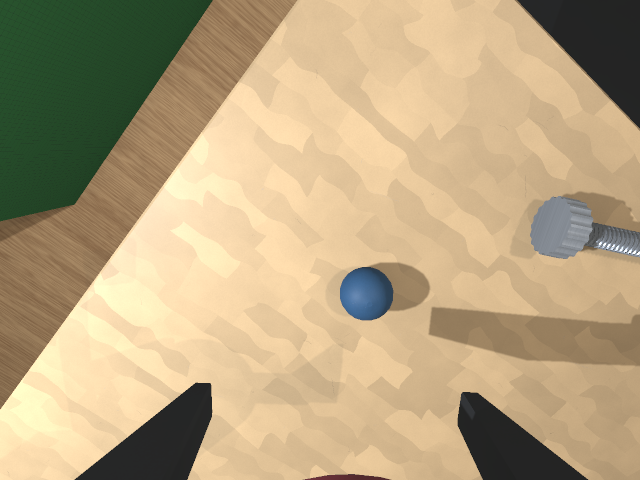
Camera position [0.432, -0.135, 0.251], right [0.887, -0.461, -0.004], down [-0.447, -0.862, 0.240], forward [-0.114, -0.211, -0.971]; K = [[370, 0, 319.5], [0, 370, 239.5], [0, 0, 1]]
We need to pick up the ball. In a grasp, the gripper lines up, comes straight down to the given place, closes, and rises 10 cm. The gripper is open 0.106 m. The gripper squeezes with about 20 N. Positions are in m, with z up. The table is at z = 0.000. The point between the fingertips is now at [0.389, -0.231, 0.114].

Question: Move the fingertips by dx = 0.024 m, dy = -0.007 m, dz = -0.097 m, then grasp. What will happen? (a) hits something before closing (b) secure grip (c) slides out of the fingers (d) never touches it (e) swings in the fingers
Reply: b
